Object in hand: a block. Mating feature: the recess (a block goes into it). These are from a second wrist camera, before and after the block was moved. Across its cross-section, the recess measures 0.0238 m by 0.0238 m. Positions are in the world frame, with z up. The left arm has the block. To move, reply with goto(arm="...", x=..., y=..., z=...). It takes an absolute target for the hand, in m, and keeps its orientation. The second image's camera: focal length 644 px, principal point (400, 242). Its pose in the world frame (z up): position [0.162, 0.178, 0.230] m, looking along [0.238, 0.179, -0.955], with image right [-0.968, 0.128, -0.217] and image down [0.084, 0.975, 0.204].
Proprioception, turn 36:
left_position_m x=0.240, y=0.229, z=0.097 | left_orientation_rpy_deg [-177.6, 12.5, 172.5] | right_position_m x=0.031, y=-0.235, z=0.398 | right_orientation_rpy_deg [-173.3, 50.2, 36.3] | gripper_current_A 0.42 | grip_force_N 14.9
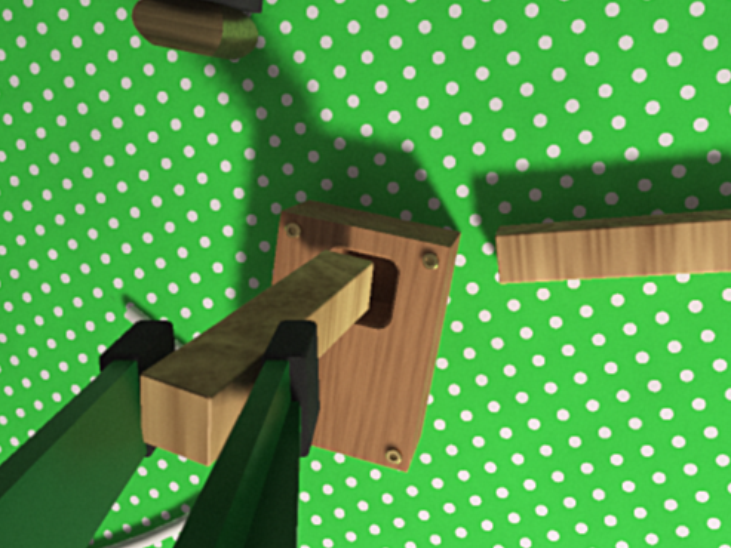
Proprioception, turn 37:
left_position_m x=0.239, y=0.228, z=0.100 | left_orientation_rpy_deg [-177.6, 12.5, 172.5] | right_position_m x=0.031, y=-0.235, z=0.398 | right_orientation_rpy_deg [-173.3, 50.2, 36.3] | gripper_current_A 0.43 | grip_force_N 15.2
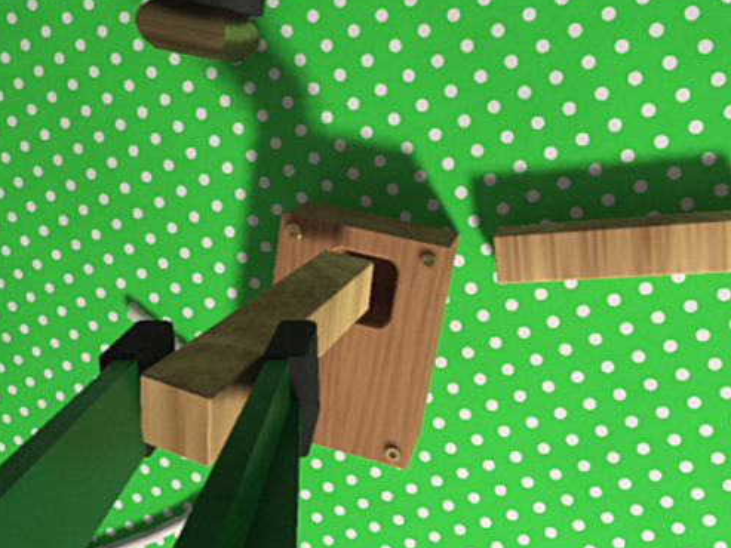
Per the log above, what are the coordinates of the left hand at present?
x=0.239, y=0.228, z=0.100
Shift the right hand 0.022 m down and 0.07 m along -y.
goto(arm="right", x=0.031, y=-0.305, z=0.376)
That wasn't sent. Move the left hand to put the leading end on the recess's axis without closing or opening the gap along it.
goto(arm="left", x=0.240, y=0.235, z=0.100)
